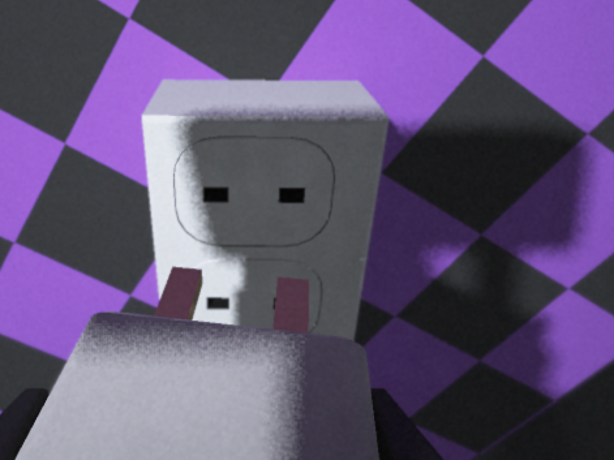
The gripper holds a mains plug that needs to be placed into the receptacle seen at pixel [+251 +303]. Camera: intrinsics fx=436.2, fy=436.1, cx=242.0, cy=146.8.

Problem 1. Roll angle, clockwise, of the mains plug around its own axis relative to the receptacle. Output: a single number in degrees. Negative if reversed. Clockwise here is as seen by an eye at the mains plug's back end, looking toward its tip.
0

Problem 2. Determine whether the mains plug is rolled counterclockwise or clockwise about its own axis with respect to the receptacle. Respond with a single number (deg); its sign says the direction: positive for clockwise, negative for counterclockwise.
0

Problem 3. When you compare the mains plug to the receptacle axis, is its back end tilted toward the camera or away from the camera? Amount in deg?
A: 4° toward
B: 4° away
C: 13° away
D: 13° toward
B

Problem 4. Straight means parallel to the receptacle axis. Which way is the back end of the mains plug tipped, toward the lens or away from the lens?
Away from the lens

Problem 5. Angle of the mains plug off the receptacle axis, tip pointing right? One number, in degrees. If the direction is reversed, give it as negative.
+8

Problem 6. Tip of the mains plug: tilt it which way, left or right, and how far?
8° to the left

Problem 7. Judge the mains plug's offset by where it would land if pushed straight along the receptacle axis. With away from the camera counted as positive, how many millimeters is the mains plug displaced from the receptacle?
-44.0 mm

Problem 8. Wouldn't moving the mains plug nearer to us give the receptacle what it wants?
No

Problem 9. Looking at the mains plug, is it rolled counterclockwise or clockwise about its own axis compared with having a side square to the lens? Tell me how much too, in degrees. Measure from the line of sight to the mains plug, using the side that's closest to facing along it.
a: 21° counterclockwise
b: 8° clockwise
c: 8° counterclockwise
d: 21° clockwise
c

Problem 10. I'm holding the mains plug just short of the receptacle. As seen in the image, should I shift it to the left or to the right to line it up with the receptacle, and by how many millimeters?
To the right, 2.9 mm

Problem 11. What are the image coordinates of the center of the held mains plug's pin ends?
(239, 278)

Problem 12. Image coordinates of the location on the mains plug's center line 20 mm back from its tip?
(223, 366)

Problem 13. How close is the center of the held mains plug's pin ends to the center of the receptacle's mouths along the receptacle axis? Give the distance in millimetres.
37.4 mm
